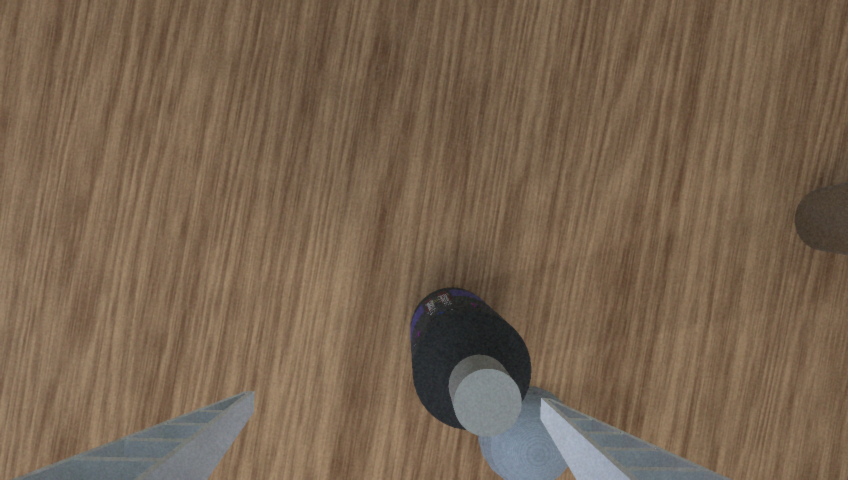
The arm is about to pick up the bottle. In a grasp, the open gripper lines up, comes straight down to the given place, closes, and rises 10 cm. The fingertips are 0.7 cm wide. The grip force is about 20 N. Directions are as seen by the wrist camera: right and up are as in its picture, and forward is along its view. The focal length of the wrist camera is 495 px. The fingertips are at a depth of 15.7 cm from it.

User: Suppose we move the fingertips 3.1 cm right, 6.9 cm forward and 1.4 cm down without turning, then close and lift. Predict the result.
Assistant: It's held firmly, and lifts cleanly.

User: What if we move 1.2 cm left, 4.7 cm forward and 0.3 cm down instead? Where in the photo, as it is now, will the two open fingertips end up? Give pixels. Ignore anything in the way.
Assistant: (265, 371) and (486, 377)
